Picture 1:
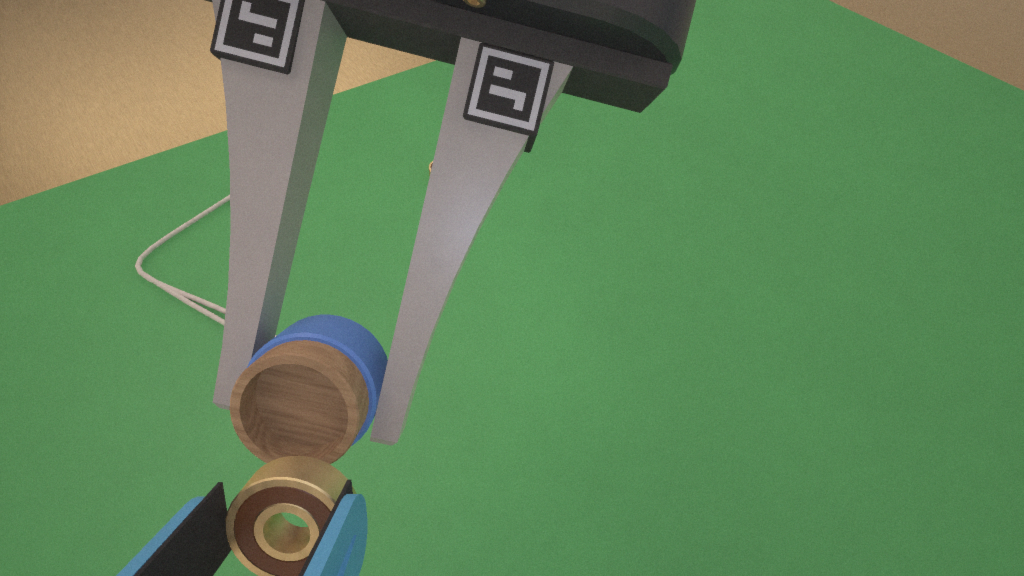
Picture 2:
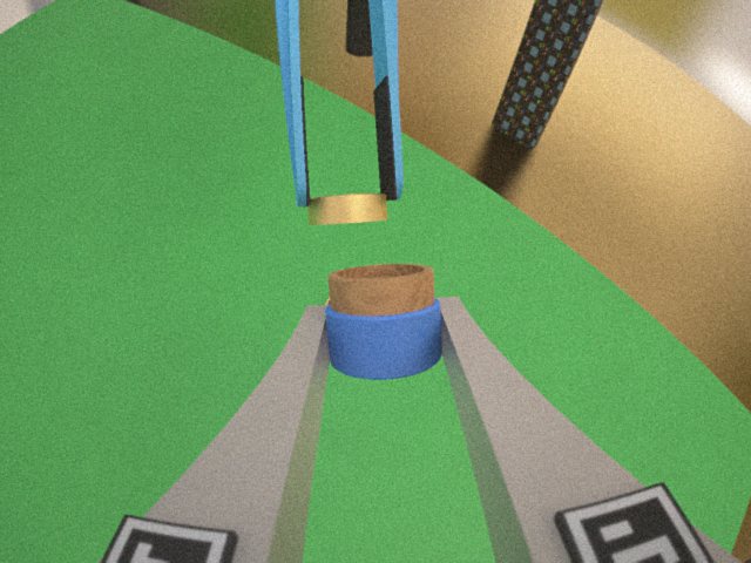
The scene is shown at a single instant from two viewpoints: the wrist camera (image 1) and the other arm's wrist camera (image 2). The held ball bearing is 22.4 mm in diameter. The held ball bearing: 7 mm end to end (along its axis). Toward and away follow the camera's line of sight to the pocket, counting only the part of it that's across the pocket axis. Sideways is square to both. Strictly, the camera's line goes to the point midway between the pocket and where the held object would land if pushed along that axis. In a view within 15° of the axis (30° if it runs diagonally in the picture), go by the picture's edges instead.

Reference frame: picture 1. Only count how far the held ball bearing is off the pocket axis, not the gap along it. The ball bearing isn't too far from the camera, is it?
Yes, it is.

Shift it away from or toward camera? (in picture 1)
Toward

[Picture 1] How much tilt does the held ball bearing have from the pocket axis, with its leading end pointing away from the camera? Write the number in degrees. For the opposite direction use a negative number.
-0.3

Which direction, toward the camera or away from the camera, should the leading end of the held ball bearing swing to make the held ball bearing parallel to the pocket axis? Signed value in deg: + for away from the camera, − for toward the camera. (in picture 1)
0.3
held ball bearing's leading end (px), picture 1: (302, 507)
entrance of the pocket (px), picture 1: (293, 414)
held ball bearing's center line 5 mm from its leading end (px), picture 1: (291, 524)
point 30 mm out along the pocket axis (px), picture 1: (219, 501)
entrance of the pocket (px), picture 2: (380, 270)
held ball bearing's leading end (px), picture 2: (348, 222)
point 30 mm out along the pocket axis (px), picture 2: (373, 154)
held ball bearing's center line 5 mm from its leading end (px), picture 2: (346, 204)
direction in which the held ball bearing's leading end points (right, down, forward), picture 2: [0.06, 0.98, 0.18]
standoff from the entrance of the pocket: 12.9 mm
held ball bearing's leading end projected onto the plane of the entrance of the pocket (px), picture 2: (351, 266)
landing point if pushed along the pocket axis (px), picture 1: (324, 470)
